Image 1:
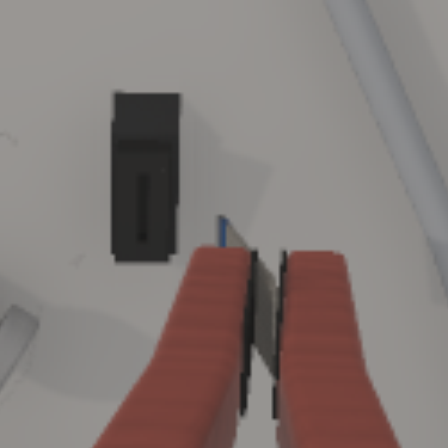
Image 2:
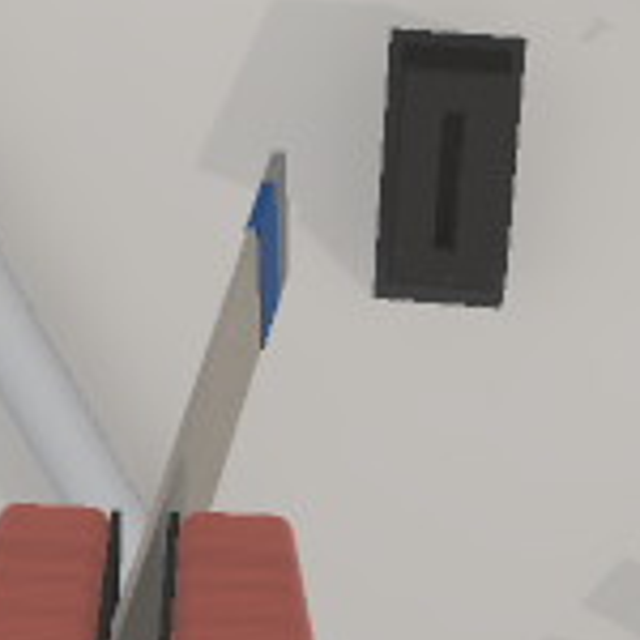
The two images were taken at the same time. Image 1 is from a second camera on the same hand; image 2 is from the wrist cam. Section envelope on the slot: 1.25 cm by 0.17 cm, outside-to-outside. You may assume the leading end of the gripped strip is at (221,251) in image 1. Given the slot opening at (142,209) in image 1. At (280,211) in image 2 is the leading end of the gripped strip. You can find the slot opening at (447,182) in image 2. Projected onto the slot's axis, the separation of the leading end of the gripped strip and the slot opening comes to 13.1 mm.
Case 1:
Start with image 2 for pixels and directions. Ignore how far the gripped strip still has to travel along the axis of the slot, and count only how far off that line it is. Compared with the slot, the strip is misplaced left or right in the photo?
Left
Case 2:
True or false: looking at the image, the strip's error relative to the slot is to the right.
False
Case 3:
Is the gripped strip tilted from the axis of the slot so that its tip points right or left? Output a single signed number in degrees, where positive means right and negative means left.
5
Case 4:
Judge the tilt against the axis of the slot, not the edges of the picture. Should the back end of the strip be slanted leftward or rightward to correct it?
It should be slanted rightward.
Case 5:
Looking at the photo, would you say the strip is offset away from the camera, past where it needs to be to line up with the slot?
No
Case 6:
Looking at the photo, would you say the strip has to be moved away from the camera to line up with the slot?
Yes
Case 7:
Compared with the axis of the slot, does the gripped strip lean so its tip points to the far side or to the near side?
Near side
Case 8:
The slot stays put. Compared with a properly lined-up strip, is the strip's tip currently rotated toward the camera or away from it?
The tip is rotated 15° toward the camera.
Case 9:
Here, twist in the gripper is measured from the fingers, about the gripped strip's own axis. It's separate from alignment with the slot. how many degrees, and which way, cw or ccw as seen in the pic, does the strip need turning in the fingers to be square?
4° cw
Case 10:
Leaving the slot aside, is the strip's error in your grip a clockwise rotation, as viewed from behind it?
No
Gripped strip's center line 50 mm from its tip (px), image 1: (270,322)
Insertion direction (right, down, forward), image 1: [-0.07, -0.23, 0.97]
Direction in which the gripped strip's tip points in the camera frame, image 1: [-0.19, 0.02, 0.98]
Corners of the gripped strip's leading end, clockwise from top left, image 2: (272,151), (285,152), (289,270), (275,268)
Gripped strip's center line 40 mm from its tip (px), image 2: (161,571)
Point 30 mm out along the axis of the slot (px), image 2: (440,336)
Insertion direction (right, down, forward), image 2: [0.11, -0.32, 0.94]
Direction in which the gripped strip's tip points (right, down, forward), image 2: [0.22, -0.54, 0.81]
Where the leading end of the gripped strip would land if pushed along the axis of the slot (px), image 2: (293,152)
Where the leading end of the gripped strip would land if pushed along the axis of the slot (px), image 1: (220,218)
